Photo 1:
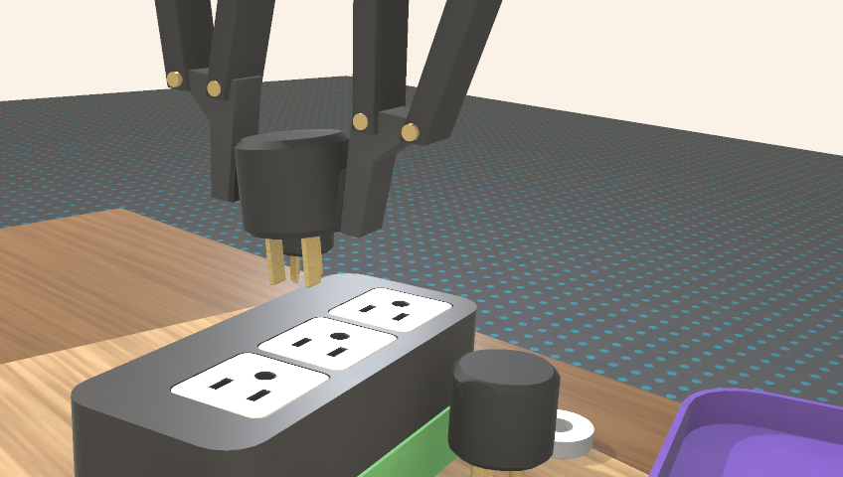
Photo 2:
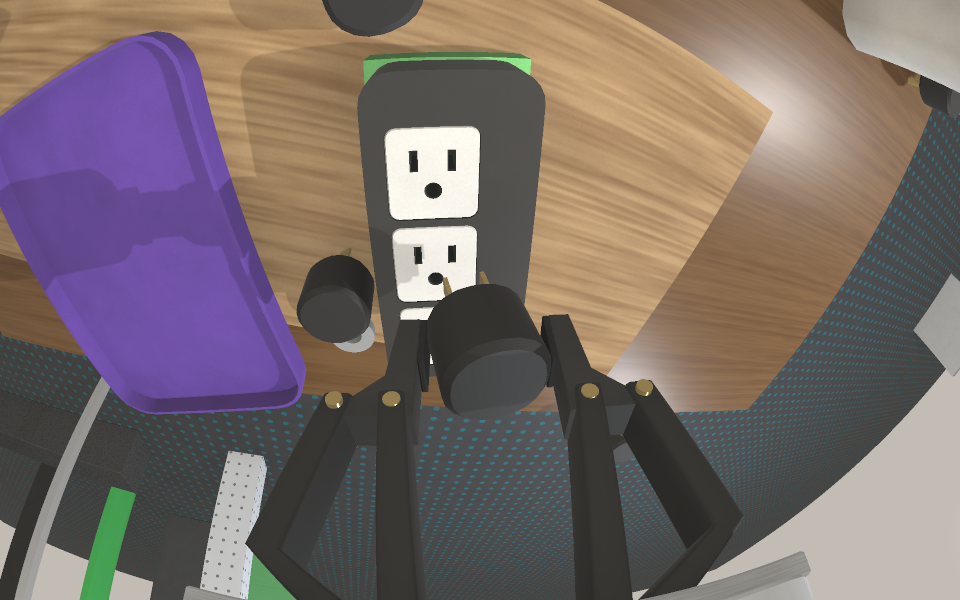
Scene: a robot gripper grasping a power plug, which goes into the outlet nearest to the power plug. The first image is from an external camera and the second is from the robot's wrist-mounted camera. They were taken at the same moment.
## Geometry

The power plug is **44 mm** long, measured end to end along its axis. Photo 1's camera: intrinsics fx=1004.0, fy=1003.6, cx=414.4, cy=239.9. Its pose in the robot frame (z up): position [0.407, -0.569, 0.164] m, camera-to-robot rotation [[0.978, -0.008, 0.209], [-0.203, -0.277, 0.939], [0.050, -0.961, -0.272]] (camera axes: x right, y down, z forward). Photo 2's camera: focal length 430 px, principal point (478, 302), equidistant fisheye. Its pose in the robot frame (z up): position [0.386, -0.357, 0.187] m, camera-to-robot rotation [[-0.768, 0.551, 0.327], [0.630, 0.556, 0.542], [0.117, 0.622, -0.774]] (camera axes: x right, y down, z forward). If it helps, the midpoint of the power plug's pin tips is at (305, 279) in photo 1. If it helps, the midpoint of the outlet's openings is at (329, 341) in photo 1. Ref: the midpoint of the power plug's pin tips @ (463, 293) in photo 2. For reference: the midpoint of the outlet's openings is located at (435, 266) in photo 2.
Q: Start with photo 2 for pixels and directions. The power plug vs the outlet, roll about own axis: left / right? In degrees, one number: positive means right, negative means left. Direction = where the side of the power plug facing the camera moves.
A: -2
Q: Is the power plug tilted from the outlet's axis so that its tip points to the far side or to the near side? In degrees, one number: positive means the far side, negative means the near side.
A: -1
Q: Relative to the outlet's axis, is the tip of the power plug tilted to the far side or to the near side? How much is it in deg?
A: Near side, 1°
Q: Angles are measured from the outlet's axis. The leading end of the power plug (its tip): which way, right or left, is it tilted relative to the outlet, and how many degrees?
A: Left, 8°
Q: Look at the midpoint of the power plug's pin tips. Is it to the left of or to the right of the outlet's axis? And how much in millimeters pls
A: Right, 9.3 mm
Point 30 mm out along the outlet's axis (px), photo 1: (331, 246)
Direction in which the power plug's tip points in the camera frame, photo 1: [0.07, 0.98, 0.20]
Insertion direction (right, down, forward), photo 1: [-0.05, 0.96, 0.27]
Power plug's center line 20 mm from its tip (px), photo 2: (478, 331)
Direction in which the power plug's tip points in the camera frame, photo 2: [-0.25, -0.61, 0.75]
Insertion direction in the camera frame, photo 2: [-0.12, -0.62, 0.77]
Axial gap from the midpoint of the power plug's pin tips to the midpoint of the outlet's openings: 17.8 mm
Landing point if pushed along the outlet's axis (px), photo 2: (459, 265)
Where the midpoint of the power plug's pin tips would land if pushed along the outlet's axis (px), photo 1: (303, 335)
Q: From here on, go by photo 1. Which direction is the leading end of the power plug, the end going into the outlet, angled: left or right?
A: right
